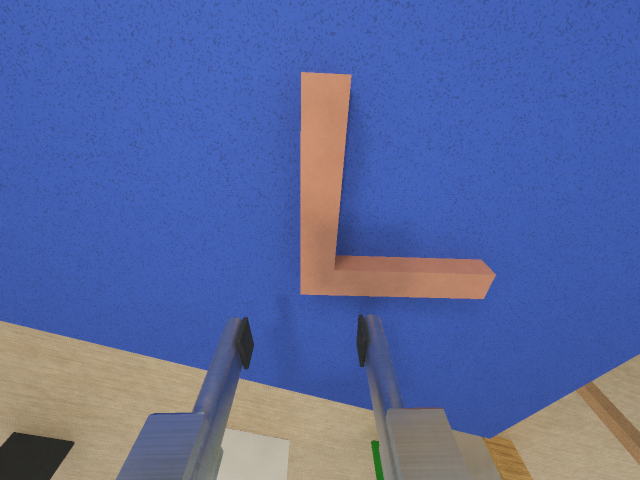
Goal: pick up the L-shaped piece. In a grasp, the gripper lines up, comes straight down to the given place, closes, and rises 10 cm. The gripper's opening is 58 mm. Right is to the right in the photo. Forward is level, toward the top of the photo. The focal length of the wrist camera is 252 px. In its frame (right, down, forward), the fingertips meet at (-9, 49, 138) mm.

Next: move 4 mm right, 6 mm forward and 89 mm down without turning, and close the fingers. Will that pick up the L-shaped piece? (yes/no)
yes

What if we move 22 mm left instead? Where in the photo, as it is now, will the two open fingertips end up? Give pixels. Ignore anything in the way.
(211, 331) and (317, 329)

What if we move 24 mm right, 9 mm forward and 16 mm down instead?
(295, 298) and (394, 296)

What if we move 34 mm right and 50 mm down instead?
(314, 273) and (395, 272)

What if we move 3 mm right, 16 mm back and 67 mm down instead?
(275, 276) and (347, 274)

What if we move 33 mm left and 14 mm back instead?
(197, 347) and (297, 345)

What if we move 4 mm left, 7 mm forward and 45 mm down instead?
(258, 270) and (342, 268)

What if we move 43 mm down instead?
(265, 280) and (348, 278)
